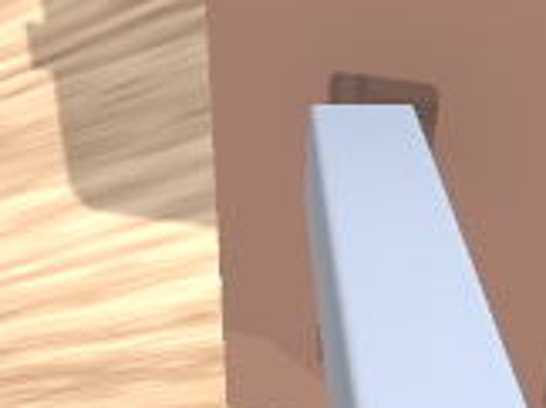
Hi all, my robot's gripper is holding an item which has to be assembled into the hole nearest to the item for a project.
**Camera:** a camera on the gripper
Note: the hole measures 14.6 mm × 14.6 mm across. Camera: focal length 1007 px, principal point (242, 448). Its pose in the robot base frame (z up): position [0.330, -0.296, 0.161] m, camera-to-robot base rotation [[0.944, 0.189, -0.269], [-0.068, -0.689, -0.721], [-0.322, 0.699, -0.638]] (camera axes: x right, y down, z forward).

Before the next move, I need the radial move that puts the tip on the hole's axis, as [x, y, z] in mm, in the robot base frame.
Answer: [1.2, 0.1, 0.0]
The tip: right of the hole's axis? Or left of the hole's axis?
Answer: left
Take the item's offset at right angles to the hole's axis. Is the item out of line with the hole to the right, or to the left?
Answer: left
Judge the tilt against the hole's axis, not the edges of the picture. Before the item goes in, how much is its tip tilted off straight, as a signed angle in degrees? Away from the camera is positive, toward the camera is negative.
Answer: +15.1°
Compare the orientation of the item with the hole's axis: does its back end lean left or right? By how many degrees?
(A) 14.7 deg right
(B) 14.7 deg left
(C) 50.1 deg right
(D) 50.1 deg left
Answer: A
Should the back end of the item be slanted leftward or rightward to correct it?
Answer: It should be slanted leftward.
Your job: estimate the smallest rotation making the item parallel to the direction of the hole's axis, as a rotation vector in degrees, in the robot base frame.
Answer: [8, -19, 0]
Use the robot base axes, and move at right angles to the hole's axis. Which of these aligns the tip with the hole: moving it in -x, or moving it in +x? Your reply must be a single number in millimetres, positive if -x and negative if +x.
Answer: -1.2
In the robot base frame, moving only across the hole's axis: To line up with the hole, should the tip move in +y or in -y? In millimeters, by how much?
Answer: +y, 0.1 mm
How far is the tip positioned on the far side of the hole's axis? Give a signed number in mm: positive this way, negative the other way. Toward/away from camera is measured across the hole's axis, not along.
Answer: 0.5
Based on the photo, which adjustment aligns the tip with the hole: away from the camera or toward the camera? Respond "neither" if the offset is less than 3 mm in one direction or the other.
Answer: neither
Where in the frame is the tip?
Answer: (358, 156)
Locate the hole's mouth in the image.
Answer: (379, 129)
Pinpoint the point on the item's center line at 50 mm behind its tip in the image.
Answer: (408, 372)
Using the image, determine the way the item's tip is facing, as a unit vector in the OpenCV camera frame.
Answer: [0.00, -0.62, 0.79]
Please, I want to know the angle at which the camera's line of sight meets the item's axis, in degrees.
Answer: 22.9 deg
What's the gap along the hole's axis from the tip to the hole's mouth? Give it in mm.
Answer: 6.9 mm
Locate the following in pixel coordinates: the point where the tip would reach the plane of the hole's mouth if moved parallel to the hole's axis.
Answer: (371, 129)
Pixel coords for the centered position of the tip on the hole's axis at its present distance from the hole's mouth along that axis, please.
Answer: (367, 156)
